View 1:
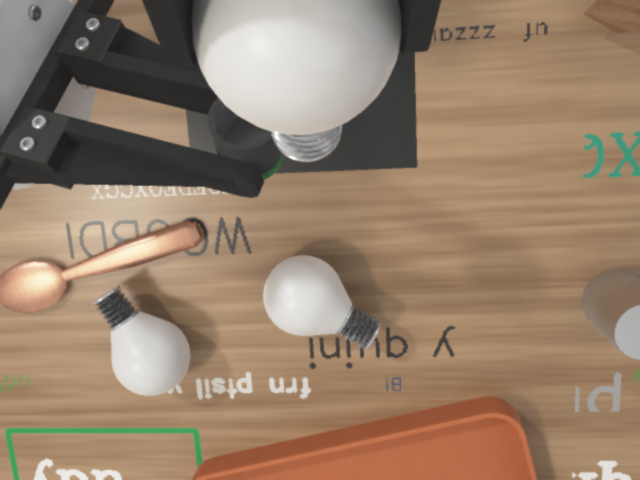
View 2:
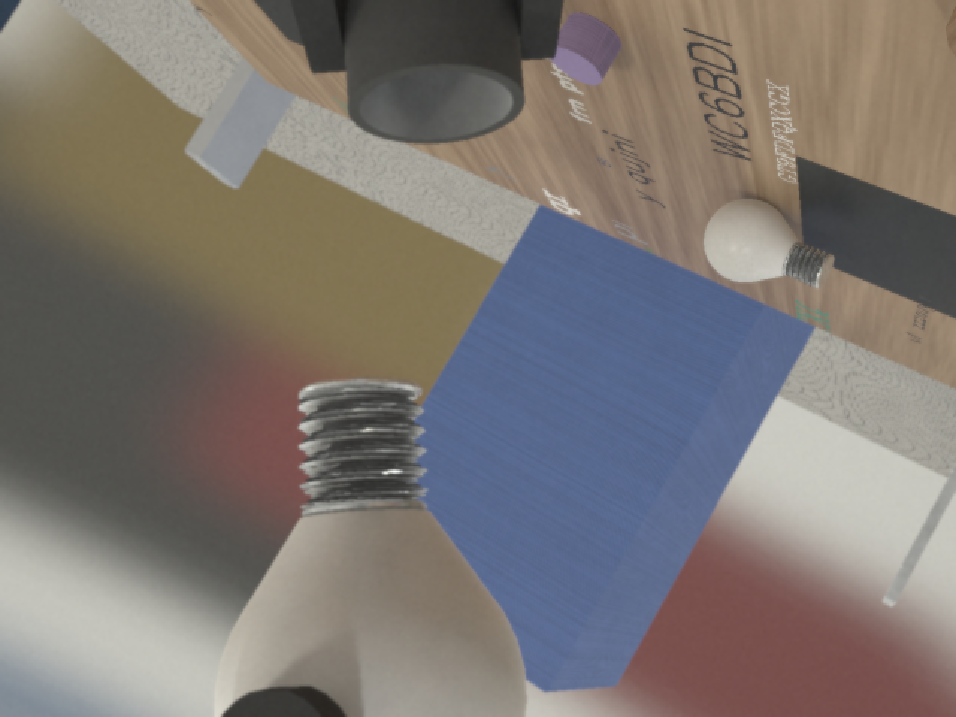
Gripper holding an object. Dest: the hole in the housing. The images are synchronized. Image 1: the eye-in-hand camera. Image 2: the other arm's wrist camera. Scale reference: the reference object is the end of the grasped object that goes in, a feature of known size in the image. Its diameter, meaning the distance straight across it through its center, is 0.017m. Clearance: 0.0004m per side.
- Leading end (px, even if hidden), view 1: [307, 132]
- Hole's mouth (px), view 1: [243, 117]
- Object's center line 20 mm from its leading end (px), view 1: [302, 86]
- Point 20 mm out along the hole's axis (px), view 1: [234, 78]
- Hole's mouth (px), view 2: [436, 107]
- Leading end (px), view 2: [360, 388]
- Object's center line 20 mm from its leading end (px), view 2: [366, 539]
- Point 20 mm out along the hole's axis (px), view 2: [448, 271]
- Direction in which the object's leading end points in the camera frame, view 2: [-0.06, -0.97, 0.22]
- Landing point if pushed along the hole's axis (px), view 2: [350, 192]
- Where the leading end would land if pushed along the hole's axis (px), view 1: [309, 181]

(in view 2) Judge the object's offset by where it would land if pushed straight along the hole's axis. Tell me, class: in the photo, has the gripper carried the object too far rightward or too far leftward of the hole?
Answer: It has carried it too far leftward.

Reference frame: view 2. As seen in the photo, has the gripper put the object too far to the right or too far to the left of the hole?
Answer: It has put it too far to the left.

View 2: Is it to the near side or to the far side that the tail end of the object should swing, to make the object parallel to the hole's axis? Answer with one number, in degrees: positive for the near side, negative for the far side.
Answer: -1

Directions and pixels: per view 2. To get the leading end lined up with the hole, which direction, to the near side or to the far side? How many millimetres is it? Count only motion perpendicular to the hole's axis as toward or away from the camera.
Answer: 25.5 mm to the near side

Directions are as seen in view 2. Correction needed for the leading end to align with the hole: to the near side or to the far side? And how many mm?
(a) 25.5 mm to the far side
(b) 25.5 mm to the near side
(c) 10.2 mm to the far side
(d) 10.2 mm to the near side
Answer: b
